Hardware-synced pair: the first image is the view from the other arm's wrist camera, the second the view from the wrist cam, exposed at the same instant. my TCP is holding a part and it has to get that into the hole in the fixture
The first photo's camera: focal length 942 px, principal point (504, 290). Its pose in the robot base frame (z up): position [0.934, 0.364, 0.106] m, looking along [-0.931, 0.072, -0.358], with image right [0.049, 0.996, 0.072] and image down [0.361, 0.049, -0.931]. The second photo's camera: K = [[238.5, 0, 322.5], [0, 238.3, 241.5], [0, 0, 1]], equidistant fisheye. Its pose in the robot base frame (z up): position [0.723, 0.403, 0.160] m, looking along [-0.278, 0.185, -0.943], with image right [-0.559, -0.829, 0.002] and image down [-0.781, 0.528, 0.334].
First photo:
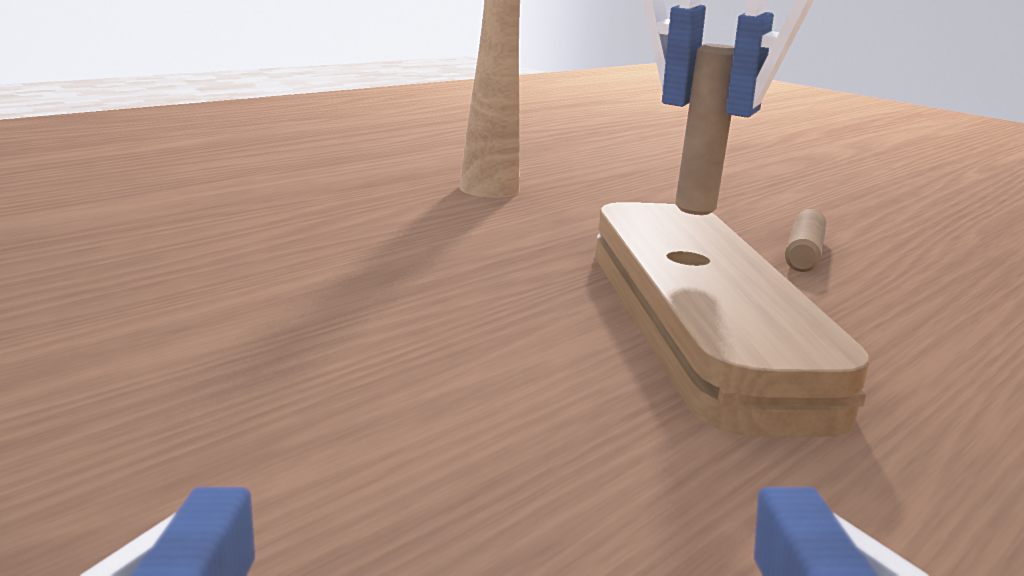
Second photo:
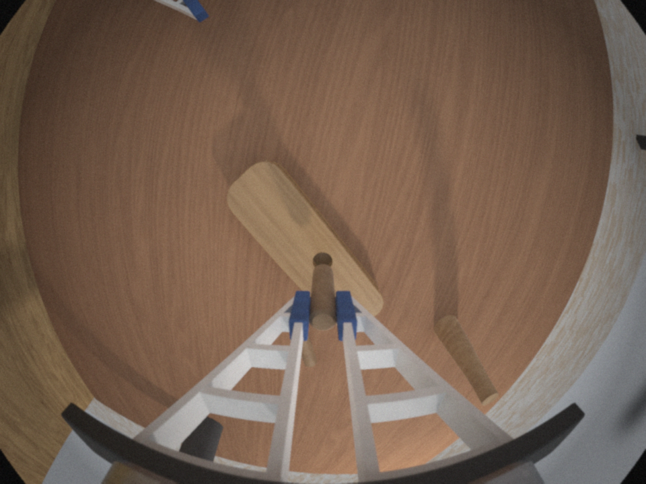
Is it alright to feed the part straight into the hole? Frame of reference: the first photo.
Yes. It's lined up and straight, so guide it straight in.
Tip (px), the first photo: (694, 210)
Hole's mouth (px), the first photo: (688, 258)
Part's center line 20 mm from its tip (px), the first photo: (705, 144)
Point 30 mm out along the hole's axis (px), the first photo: (702, 160)
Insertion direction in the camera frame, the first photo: [-0.07, 0.93, 0.36]
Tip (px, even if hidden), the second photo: (322, 272)
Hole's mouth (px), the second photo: (322, 261)
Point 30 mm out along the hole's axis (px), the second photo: (322, 284)
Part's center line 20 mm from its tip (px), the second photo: (322, 289)
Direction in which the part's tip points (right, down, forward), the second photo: [0.00, -0.34, 0.94]
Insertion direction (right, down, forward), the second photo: [0.00, -0.33, 0.94]
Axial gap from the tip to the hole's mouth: 14.7 mm
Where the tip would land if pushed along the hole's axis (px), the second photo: (322, 262)
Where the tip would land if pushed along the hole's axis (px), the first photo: (687, 257)
